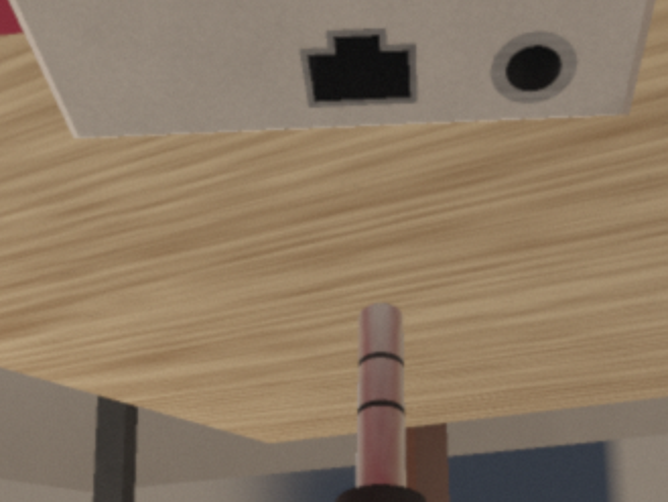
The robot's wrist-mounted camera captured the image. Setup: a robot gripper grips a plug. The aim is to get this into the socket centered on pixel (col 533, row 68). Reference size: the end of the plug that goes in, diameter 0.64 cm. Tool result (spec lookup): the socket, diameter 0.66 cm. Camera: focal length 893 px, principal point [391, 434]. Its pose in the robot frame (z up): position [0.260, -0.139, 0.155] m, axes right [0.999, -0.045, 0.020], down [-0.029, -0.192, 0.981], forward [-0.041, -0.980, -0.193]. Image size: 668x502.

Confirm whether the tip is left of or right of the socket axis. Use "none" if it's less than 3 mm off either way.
Left

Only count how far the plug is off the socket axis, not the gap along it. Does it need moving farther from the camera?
No.

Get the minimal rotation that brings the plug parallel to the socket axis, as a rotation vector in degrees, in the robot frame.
[0, 0, 0]

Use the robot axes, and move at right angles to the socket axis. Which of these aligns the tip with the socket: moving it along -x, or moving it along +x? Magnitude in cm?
+x, 1.99 cm

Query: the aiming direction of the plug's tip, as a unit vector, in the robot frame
[0.00, -0.30, -0.95]

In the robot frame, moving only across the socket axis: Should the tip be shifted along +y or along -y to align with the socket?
+y

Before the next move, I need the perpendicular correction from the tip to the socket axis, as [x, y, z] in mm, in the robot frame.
[19.9, 29.5, -9.3]
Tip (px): [381, 311]
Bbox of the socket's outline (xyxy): [505, 44, 561, 91]
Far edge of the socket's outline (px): [532, 91]
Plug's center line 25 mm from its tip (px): [381, 468]
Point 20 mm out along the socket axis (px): [548, 195]
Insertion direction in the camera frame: [-0.01, -0.88, 0.48]
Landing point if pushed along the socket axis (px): [381, 248]
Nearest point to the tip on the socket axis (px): [542, 139]
